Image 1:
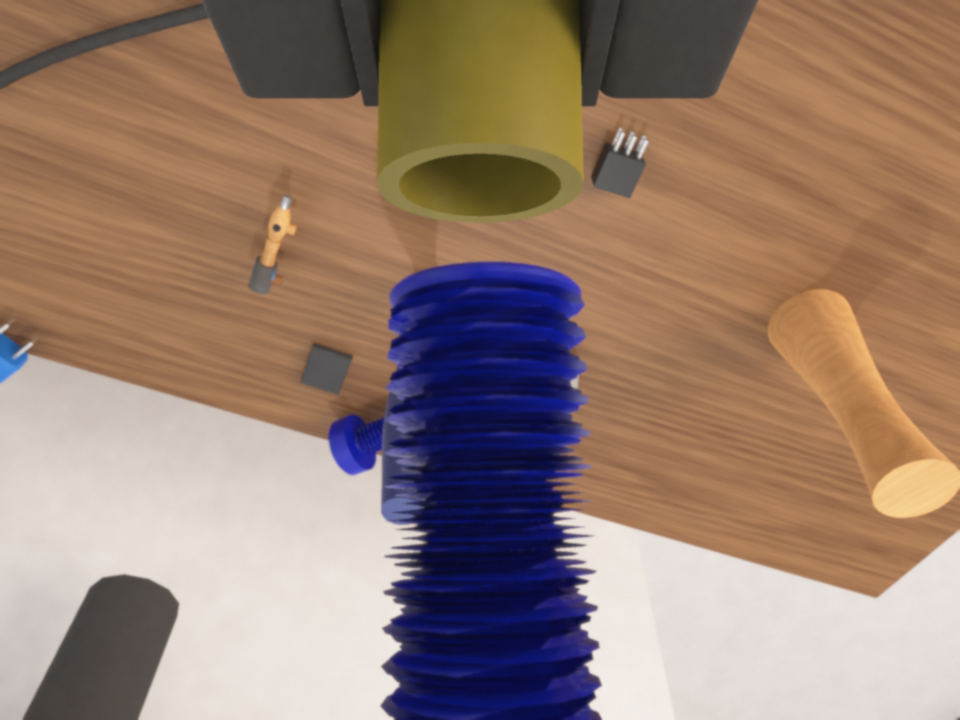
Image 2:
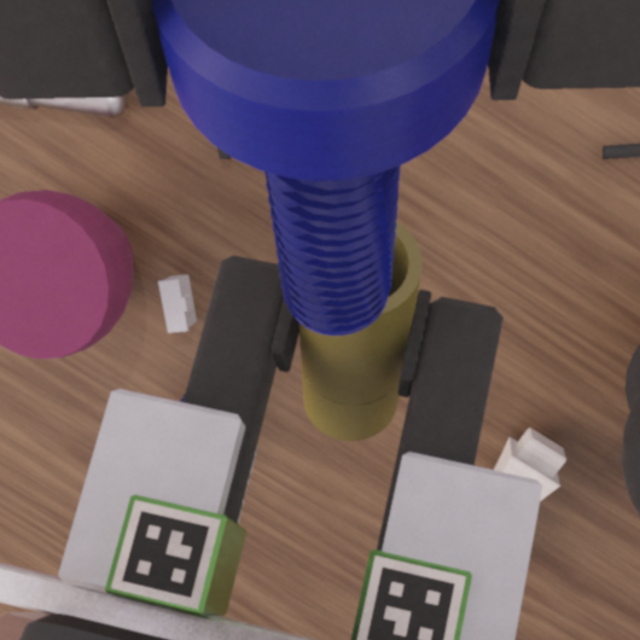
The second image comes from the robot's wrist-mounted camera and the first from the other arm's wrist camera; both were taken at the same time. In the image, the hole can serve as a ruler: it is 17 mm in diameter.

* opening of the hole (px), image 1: [479, 188]
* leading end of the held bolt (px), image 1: [485, 292]
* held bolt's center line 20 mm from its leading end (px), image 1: [489, 547]
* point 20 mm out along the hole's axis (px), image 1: [479, 377]
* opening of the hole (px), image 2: [358, 262]
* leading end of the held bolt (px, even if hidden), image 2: [336, 290]
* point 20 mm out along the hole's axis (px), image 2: [363, 186]
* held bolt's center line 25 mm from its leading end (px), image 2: [333, 189]
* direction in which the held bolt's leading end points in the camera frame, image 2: [0.04, 0.34, 0.94]
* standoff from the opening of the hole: 15.0 mm
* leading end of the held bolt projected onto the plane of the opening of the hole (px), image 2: [335, 339]
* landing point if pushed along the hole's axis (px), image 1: [485, 118]
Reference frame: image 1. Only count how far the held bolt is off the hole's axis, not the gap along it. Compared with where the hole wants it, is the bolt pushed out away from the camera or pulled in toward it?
Pulled in
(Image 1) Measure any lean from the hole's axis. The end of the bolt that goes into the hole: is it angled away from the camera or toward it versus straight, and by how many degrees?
Away from the camera, 4°
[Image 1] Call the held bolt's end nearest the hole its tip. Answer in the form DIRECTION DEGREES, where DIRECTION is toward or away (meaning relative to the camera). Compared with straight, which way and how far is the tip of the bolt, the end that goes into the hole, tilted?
away 4
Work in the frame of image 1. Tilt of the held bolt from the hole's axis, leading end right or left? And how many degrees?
1° left
